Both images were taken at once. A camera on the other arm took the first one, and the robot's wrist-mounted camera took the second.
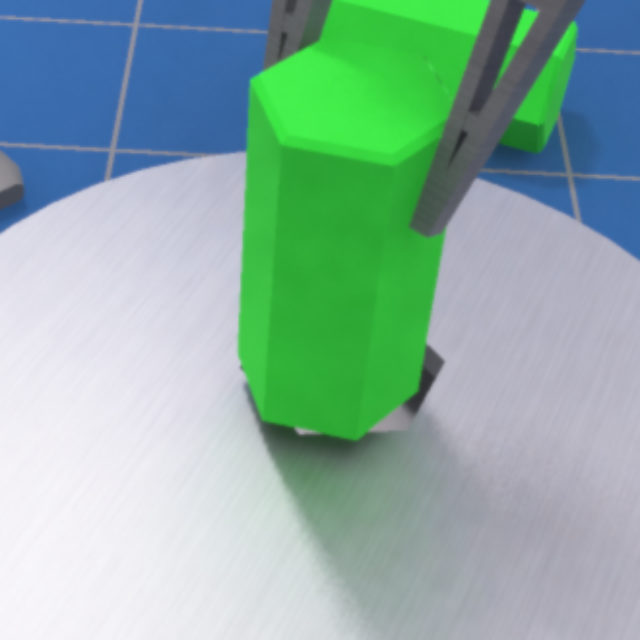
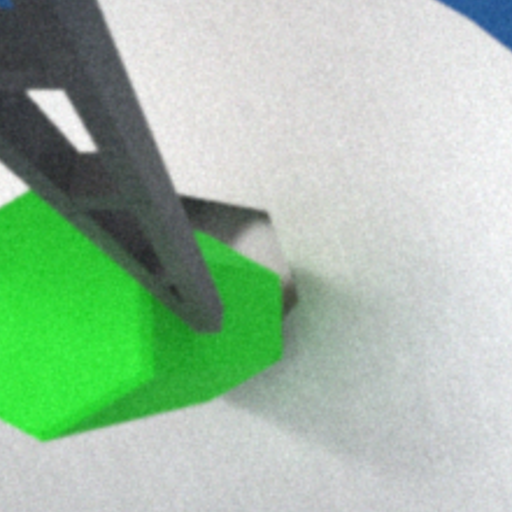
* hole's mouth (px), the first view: [343, 364]
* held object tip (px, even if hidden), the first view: [326, 376]
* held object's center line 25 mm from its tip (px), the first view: [337, 277]
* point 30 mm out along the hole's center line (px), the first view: [355, 245]
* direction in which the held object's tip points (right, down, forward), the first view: [-0.06, 0.72, 0.69]
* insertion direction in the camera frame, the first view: [-0.05, 0.72, 0.69]
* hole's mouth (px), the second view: [206, 282]
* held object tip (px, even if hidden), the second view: [210, 318]
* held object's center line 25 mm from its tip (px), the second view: [159, 317]
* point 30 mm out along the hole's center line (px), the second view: [140, 274]
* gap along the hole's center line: 3.7 mm
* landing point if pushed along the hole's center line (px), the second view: [217, 318]
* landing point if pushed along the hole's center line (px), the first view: [324, 390]
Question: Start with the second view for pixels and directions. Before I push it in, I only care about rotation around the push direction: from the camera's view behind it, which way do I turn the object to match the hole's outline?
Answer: Counterclockwise
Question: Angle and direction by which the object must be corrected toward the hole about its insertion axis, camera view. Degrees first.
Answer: 18° counterclockwise
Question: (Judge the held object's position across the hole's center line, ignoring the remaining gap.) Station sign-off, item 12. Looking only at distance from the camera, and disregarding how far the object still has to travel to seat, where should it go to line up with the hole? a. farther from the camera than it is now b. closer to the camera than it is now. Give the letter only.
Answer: a
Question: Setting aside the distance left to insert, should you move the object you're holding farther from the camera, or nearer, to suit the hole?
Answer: Farther
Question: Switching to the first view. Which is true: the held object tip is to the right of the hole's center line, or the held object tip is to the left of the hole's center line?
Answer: left
